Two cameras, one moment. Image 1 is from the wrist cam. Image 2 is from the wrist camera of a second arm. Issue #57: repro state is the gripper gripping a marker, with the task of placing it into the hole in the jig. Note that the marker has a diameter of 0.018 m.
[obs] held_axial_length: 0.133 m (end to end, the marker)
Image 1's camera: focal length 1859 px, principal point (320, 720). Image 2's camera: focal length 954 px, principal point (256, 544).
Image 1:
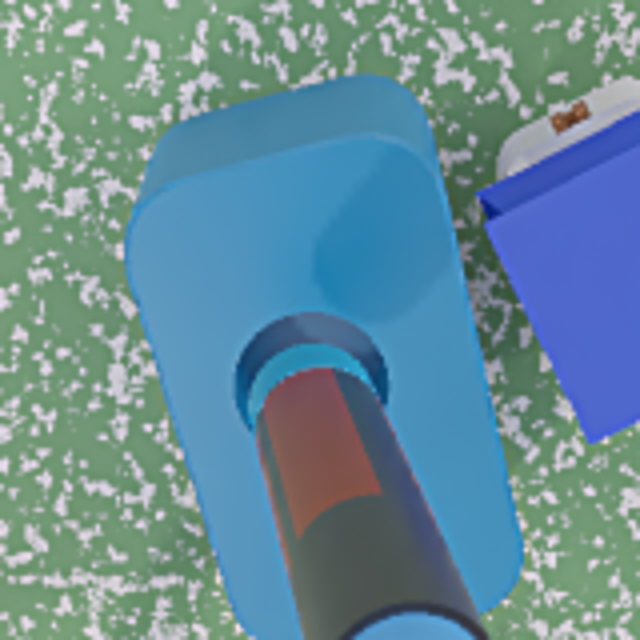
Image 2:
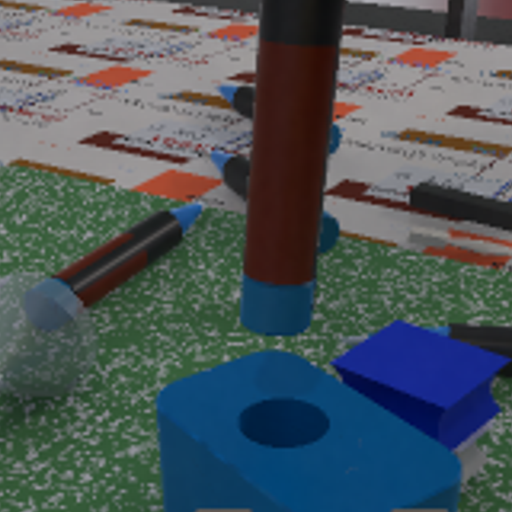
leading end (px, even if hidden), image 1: (311, 403)
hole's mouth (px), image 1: (311, 387)
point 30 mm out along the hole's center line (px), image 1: (310, 462)
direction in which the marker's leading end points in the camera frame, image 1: [-0.11, -0.44, 0.89]
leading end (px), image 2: (274, 324)
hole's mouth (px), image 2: (283, 422)
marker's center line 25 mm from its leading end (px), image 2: (283, 224)
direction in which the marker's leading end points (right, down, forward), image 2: [-0.07, 0.83, 0.55]
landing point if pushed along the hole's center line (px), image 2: (273, 409)
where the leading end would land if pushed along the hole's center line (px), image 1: (311, 345)
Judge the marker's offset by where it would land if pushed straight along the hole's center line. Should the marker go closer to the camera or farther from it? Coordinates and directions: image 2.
Closer
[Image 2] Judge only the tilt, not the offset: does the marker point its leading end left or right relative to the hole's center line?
left
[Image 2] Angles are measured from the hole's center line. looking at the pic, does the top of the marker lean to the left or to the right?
right
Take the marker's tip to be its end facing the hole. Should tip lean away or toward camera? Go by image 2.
away
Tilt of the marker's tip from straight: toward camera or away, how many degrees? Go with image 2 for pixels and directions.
Toward, 6°
